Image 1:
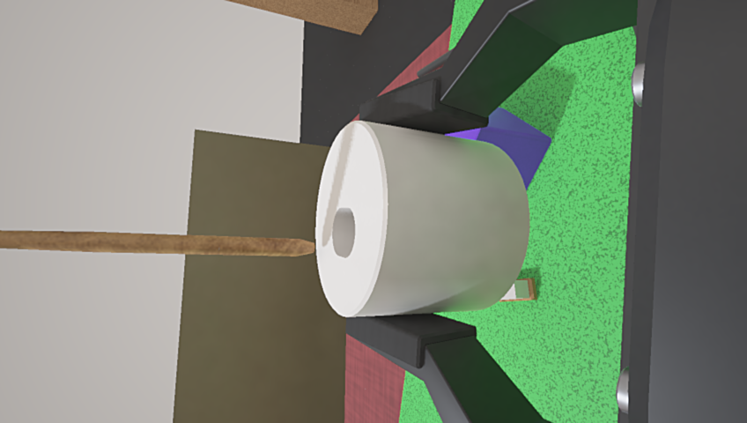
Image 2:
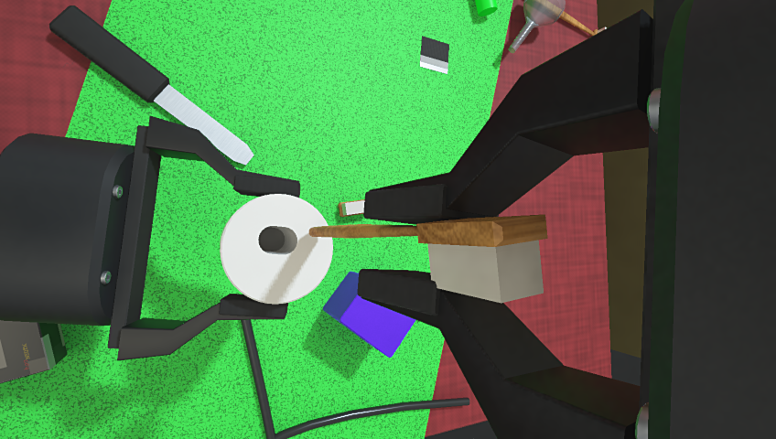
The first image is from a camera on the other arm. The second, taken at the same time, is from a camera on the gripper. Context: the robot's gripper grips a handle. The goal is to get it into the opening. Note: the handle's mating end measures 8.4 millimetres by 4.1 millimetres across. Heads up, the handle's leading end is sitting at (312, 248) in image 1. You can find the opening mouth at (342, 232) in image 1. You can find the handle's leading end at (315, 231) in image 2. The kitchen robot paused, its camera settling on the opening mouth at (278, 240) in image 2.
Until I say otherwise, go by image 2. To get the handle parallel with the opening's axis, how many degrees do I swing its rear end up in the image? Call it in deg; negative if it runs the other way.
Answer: 0
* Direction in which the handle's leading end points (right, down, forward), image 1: [0.92, 0.06, 0.38]

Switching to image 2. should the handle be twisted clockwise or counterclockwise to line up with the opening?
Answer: clockwise

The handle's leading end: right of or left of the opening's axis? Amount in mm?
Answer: 16 mm right

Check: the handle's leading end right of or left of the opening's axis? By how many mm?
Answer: 16 mm right
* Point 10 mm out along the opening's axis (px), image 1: (302, 230)
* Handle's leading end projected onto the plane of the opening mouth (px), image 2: (314, 231)
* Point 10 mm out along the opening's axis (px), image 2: (281, 240)
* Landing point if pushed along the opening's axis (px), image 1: (323, 248)

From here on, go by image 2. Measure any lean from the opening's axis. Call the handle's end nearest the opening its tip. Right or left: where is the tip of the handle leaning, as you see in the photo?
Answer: left

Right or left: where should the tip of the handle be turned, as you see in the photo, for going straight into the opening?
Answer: right
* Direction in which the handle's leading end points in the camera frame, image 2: [-0.42, 0.03, 0.91]

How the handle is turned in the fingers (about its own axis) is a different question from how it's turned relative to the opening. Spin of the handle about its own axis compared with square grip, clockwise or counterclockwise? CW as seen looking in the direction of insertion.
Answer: Counterclockwise
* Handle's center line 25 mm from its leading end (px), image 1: (213, 245)
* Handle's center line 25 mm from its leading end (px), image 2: (333, 231)

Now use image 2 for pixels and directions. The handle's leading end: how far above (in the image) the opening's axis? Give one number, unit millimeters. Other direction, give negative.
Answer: 4

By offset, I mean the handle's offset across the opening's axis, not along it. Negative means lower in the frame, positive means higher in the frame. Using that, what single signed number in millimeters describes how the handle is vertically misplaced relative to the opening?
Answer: +4 mm

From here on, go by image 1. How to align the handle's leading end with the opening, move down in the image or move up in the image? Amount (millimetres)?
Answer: 4 mm up

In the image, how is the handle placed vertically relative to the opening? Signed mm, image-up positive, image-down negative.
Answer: -4 mm
